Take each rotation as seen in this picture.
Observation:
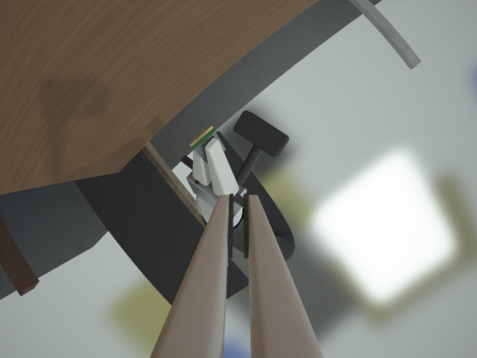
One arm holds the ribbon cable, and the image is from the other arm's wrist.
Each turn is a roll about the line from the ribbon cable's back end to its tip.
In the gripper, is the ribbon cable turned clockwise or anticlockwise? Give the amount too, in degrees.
13° clockwise
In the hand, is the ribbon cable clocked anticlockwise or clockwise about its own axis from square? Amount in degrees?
13° clockwise
